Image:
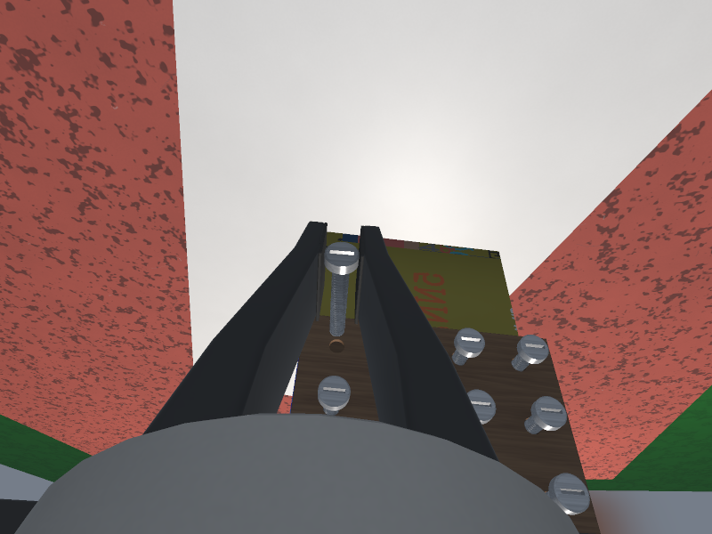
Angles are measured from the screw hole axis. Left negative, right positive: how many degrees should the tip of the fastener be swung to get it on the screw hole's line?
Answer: -3°
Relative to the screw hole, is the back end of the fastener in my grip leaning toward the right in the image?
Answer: No
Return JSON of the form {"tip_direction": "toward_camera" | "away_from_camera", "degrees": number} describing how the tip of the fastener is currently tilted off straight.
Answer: {"tip_direction": "toward_camera", "degrees": 4}
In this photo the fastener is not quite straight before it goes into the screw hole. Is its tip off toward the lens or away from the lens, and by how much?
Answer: Toward the lens, 4°
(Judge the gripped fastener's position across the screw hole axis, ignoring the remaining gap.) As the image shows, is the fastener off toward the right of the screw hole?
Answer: No
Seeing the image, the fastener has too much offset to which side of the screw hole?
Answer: The left
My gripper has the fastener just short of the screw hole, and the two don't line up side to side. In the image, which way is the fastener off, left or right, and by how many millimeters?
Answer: Left, 0.9 mm
